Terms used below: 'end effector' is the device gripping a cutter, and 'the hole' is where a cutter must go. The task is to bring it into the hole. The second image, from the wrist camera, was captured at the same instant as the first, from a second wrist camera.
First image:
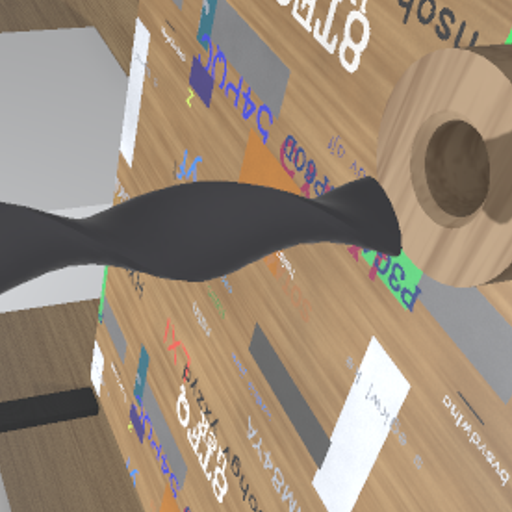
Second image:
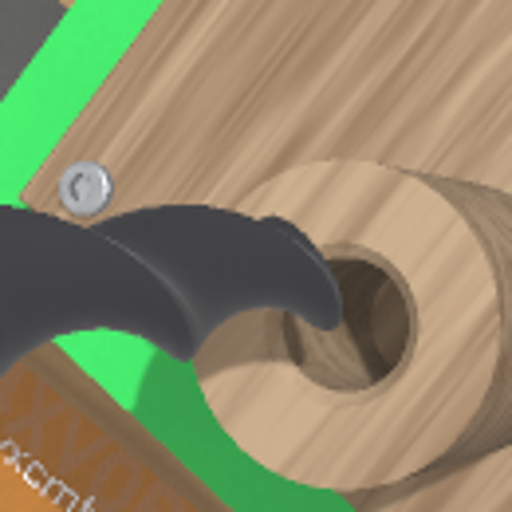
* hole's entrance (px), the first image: (447, 169)
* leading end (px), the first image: (381, 215)
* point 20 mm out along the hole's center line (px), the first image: (272, 191)
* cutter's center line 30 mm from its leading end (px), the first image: (97, 240)
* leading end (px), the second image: (299, 272)
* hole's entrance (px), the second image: (340, 324)
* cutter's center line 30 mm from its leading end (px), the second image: (97, 290)
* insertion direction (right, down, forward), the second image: [0.29, 0.00, 0.96]
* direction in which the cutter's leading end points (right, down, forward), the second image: [0.29, -0.05, 0.96]
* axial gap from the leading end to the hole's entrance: 8 mm
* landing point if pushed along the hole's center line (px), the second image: (339, 273)
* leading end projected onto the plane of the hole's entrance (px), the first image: (450, 206)

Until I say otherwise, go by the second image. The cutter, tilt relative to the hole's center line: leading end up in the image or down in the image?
up
